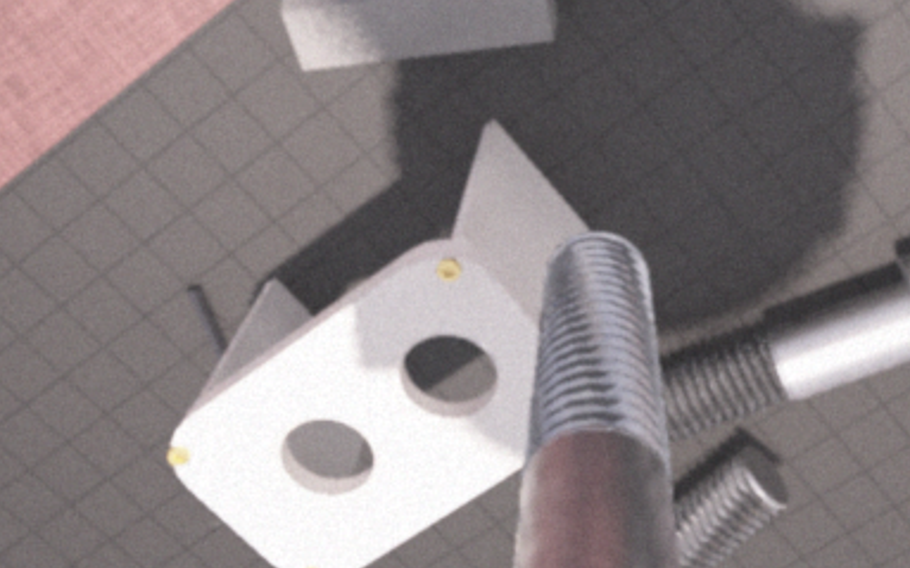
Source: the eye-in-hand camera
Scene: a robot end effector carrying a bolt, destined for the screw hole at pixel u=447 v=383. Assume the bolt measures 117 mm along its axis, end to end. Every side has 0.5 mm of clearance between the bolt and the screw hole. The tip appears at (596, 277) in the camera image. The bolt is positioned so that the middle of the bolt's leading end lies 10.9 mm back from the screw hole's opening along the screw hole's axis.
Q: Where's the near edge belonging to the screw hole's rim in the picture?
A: (452, 341)
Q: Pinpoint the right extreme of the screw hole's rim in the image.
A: (496, 390)
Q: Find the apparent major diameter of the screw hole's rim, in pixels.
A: 101
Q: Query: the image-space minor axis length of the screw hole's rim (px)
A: 83
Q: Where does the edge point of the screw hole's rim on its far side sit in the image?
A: (442, 424)
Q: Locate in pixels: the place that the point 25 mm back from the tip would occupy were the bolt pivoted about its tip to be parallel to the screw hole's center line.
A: (595, 359)
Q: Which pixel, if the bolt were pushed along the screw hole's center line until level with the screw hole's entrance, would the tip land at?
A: (597, 247)
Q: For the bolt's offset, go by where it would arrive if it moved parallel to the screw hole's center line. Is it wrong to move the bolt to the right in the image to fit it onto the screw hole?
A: Yes
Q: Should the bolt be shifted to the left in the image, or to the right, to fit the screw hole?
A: It should be shifted to the left.
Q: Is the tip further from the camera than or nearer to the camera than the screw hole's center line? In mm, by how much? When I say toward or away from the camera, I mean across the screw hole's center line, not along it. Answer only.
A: 36.6 mm nearer
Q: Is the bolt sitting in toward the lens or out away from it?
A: in
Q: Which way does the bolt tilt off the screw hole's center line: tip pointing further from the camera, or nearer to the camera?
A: Further
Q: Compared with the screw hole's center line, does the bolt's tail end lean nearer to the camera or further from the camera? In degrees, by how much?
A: 4° nearer
